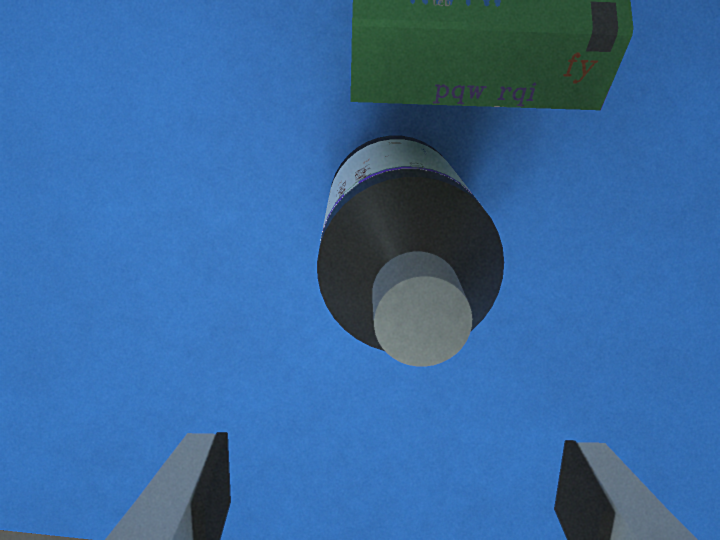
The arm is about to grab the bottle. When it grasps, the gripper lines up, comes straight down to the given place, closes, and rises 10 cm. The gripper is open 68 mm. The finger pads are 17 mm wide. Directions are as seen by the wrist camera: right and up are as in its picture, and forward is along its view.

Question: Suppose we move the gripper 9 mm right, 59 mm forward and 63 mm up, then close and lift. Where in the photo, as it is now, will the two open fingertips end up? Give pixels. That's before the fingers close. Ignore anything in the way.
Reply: [298, 196] and [526, 202]

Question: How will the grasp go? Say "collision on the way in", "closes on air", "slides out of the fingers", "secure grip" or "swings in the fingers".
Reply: closes on air
